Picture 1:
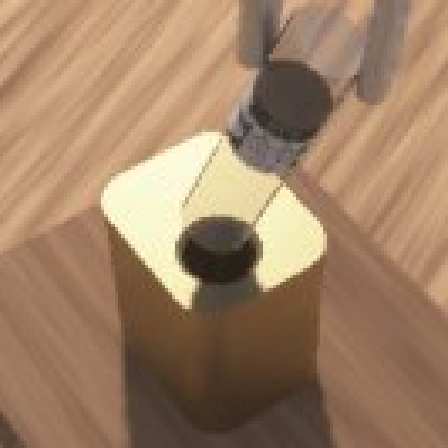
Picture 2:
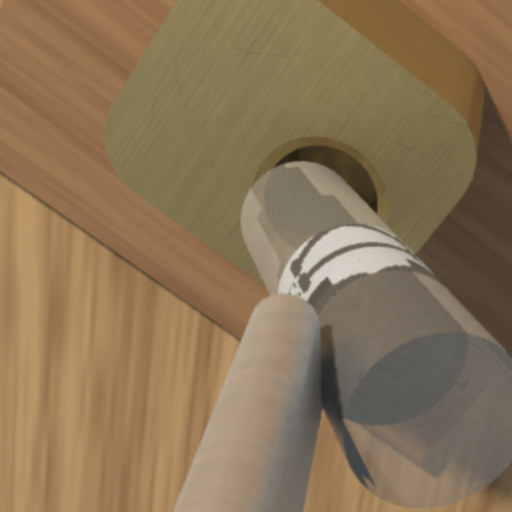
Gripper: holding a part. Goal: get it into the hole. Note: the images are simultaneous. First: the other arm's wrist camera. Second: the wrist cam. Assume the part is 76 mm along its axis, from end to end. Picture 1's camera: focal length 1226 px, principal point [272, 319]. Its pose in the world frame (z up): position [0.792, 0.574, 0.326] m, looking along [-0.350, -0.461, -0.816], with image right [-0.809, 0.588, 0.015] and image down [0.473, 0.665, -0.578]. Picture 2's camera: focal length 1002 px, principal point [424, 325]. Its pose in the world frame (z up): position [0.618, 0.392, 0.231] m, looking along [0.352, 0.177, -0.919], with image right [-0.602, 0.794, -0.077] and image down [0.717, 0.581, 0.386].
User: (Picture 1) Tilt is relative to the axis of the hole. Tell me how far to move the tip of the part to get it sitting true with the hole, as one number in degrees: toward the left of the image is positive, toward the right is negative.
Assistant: -20°
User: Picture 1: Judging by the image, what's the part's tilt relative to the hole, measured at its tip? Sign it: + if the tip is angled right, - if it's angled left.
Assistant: -20°
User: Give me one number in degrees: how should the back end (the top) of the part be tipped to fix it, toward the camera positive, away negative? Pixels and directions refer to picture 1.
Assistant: -7°
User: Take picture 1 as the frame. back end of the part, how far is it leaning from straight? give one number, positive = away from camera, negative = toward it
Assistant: -7°
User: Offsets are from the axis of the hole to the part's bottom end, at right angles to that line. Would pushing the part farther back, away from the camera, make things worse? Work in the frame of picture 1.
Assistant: Yes
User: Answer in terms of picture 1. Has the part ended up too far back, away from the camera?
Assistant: Yes
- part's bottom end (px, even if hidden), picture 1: [213, 222]
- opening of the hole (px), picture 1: [218, 249]
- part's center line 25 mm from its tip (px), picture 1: [245, 170]
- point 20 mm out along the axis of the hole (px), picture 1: [217, 201]
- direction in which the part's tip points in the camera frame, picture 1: [-0.37, 0.45, 0.81]
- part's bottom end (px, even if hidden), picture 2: [299, 218]
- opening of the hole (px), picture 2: [318, 205]
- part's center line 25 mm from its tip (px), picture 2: [330, 264]
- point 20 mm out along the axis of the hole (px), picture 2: [296, 240]
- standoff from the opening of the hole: 10 mm
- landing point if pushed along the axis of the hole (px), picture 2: [310, 201]
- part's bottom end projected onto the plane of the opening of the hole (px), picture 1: [214, 246]
